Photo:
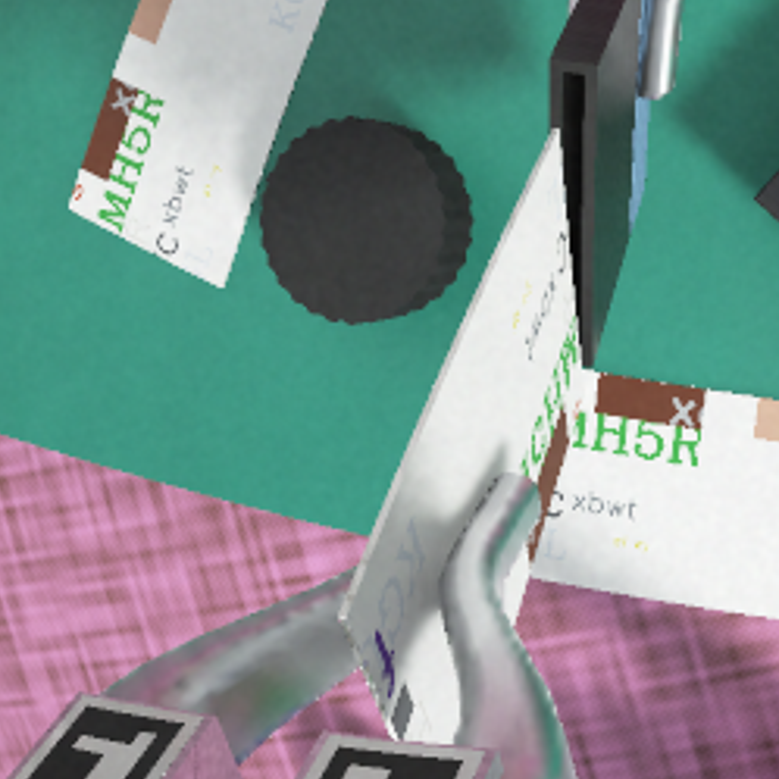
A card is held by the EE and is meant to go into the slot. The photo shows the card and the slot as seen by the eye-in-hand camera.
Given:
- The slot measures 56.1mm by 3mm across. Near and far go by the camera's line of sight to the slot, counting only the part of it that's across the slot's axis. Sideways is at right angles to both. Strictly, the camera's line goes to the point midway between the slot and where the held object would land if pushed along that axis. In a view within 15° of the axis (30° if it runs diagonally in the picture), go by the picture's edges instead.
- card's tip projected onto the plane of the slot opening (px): (573, 259)
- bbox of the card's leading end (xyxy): [554, 135, 584, 387]
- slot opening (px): (571, 227)

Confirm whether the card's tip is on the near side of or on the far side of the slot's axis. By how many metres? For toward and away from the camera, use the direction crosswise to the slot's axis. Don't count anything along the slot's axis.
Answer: far side, 0.006 m

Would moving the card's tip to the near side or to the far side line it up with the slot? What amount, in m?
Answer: near side, 0.006 m
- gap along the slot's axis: 0.003 m
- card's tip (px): (569, 271)

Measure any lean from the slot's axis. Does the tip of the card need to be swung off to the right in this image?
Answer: No.

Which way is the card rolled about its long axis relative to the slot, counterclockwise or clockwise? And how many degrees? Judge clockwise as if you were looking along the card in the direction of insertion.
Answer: counterclockwise, 4°

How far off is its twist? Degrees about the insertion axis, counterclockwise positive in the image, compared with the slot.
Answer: +4
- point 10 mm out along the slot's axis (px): (556, 268)
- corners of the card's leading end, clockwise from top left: (554, 135), (560, 135), (584, 387), (579, 387)

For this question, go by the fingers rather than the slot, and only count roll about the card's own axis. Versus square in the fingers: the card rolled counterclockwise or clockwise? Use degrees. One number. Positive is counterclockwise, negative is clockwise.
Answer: -8
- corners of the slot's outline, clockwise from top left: (563, 73), (583, 76), (580, 357), (563, 354)
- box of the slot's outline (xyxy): [563, 73, 583, 357]
